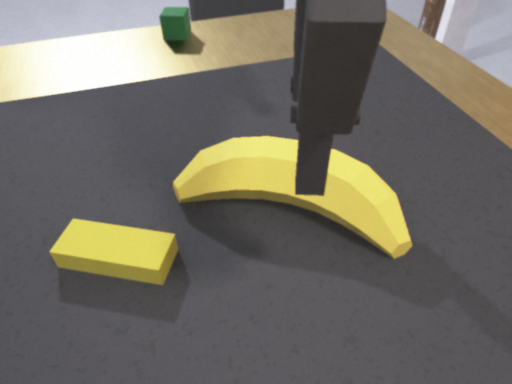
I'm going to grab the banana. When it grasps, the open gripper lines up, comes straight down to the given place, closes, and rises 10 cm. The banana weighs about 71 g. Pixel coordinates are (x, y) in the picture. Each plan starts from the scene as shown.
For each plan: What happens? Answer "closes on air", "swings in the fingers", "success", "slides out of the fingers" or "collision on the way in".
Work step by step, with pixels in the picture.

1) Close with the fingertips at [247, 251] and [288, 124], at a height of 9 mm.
Way in: clear.
The fingers overlap it by 21 mm from their tips.
Width at the pads: 34 mm
Once gripped, the pads press on it about 5° from head-on.
Weight: about 71 g
Center of mass: [293, 181], 16 mm horizontally from the middle of where it's gripped
The pads can hold that.
Answer: success

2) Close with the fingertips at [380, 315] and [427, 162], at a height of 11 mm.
Way in: clear.
The fingers overlap it by 8 mm from their tips.
They meet a corner or a slope.
That's too steep for friction to hold.
Answer: slides out of the fingers

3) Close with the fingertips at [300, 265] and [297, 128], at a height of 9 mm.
Way in: clear.
The fingers overlap it by 21 mm from their tips.
Width at the pads: 38 mm
Once gripped, the pads press on it about 15° from head-on.
Weight: about 71 g
Center of mass: [293, 181], 6 mm horizontally from the middle of where it's gripped
The pads can hold that.
Answer: success
